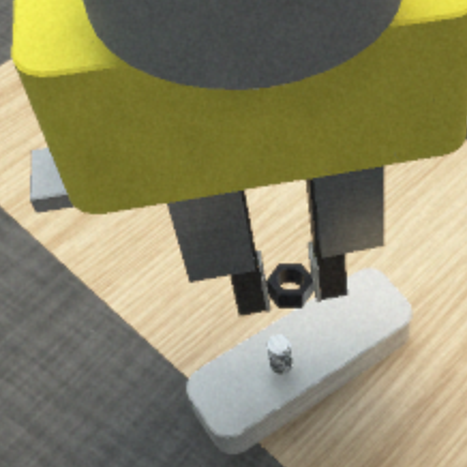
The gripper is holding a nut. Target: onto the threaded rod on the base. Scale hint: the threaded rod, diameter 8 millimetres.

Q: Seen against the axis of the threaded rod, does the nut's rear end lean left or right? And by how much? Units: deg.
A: 8 degrees right

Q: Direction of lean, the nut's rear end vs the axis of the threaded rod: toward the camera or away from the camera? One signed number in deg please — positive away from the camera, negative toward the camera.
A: 8
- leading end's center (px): (289,293)
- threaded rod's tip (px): (278,343)
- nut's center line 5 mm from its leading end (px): (290,282)
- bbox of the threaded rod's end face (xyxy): [266, 333, 289, 353]
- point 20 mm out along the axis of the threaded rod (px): (272,313)
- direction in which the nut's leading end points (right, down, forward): [-0.13, 0.74, 0.66]
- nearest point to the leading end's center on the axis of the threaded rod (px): (269,297)
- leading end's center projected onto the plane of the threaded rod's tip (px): (296,340)
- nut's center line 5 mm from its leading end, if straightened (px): (288,285)
